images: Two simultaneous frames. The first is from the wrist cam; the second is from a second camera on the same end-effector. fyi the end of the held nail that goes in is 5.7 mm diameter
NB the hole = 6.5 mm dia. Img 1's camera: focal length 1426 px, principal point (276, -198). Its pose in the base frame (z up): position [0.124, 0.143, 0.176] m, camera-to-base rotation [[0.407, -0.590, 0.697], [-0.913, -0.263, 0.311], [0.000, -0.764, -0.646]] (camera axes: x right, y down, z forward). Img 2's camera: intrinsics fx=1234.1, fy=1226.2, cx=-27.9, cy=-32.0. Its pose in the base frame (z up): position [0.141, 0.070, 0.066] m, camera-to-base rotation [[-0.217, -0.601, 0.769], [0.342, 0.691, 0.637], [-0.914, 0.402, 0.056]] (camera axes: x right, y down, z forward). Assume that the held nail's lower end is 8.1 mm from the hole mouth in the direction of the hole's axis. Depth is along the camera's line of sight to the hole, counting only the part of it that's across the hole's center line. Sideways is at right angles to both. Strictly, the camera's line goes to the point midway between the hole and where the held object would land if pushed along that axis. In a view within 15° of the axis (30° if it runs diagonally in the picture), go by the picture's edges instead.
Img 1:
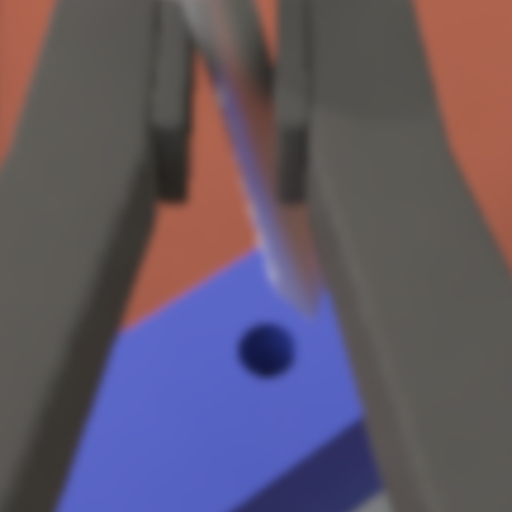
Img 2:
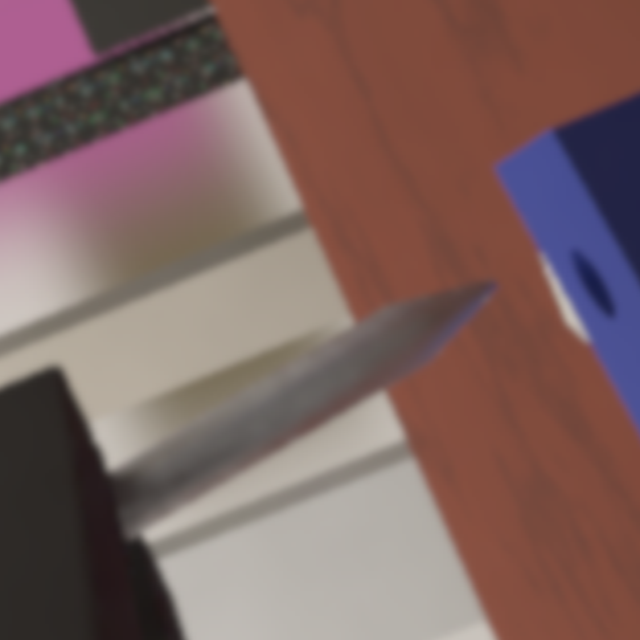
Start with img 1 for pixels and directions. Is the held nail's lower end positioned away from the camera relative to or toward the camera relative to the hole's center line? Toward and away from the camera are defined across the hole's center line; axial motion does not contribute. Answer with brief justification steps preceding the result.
Img 1: leading end at (312, 318), hole at (267, 350)
Img 2: leading end at (495, 282), hole at (593, 283)
Let g be the gap along the axis, d the offset away from img 1's camera, and s the offset to the right in img 1
s ≈ 4.7 mm
In img 1 it looks 2.9 mm out along the axis: 0.48 g + 0.88 d - 0.03 s = 2.9
In img 2 it looks 6.9 mm out along the axis: 0.97 g + 0.2 d - 0.17 s = 6.9
Solving: g = 8.1 mm, d = -1.0 mm
So: Toward

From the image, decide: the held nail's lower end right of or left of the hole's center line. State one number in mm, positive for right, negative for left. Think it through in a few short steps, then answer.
Leading end at (312, 318), hole at (267, 350)
Gap along the axis ≈ 8.1 mm
Pushed straight in, it lands at (311, 359)
Its miss has a component of 44.8 px right
Scale that way ≈ 9.44 px/mm
Offset = 44.8 / 9.44 = 4.7 mm
So: 4.7

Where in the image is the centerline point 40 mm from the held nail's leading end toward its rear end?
(241, 74)

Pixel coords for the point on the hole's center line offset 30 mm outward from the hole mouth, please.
(265, 183)

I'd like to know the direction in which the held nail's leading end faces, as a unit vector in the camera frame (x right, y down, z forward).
[0.17, 0.75, 0.64]

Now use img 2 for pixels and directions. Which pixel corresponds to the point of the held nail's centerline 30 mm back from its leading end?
(196, 459)

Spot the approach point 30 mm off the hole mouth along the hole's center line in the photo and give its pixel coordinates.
(272, 414)

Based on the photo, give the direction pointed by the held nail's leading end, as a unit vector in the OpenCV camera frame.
[0.83, -0.54, -0.09]

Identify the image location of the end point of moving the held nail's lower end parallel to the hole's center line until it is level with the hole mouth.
(585, 245)
